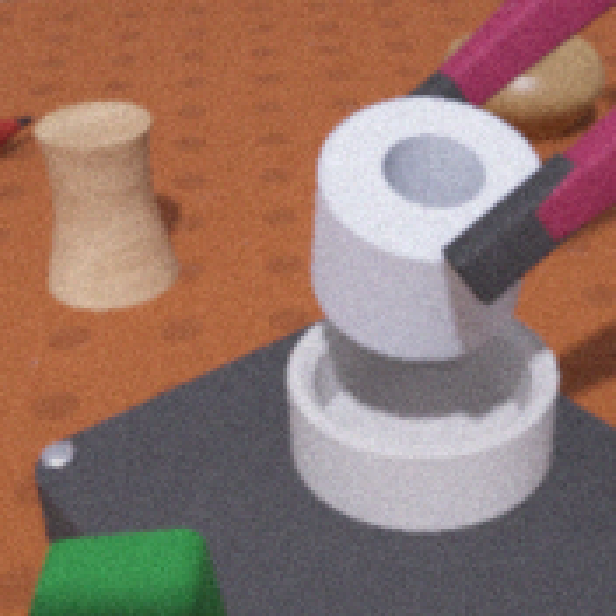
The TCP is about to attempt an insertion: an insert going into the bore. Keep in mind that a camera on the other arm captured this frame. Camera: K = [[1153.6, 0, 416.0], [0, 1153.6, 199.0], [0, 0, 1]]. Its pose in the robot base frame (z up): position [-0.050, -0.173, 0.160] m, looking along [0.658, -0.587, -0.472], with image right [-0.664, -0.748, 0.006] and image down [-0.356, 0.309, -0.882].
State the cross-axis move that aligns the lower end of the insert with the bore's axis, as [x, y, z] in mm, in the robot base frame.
[-3.5, 1.4, 0.0]
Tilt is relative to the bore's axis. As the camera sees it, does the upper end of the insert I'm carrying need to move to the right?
No
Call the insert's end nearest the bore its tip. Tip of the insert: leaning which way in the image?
Left
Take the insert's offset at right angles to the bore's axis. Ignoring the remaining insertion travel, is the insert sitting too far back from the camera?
Yes.
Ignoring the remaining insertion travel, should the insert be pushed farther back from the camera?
No.
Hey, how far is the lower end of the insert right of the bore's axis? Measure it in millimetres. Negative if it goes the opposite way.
-1.3
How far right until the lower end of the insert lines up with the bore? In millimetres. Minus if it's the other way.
1.3
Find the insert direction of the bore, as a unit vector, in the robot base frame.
[0.00, 0.00, -1.00]
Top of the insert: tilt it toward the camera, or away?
Away
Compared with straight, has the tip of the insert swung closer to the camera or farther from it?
farther
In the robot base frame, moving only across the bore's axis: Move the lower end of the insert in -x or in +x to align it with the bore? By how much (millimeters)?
-x, 3.5 mm
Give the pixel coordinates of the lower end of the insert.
(416, 274)
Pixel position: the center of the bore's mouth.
(422, 365)
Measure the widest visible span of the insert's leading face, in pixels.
207 px
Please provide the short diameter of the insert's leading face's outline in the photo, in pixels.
157 px
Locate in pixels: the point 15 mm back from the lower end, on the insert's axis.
(426, 217)
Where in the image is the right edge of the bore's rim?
(532, 366)
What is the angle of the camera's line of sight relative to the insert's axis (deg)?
41°
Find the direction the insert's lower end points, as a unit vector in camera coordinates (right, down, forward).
[-0.11, 0.69, 0.72]
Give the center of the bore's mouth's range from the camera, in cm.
21.2 cm
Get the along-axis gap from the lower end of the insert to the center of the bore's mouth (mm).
17.3 mm
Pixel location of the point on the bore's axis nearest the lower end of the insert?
(423, 285)
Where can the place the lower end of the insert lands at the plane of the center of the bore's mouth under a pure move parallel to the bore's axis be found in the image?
(415, 354)
